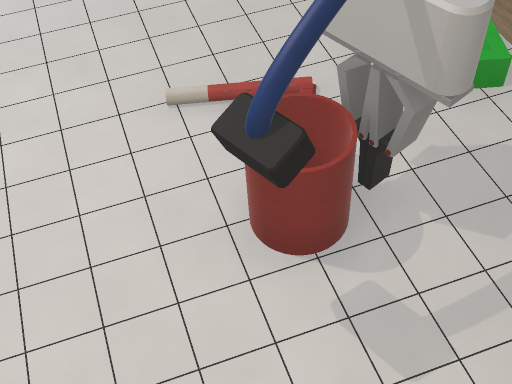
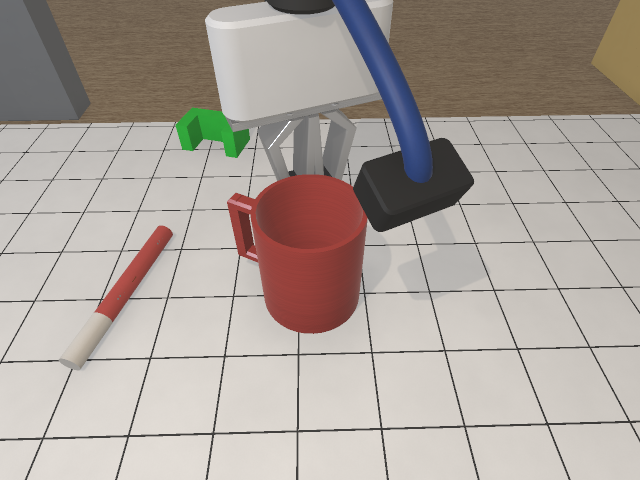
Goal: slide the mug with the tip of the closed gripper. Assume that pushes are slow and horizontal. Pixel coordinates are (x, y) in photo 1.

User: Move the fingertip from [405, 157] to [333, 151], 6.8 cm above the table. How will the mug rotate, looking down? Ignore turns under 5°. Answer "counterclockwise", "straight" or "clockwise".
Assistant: straight
